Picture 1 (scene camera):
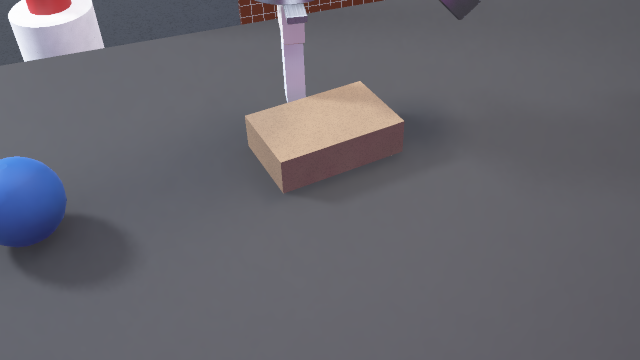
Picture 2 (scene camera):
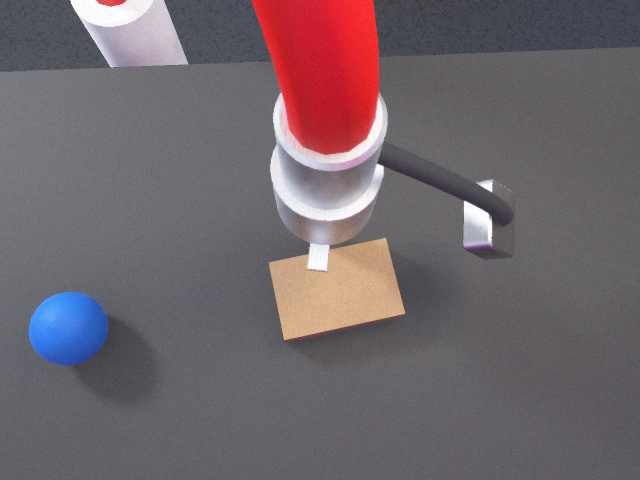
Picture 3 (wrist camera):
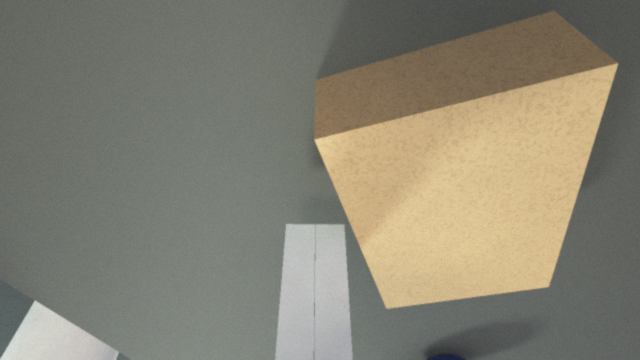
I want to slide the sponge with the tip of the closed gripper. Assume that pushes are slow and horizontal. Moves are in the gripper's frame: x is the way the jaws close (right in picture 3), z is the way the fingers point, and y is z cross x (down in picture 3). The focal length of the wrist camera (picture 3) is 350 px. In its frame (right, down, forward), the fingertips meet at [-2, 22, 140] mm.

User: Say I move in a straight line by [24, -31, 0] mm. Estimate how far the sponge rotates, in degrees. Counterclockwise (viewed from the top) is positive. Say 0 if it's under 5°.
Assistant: -24

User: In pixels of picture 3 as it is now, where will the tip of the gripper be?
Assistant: [386, 183]

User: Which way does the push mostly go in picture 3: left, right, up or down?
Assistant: right

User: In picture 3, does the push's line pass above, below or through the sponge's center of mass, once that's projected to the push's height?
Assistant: Above it
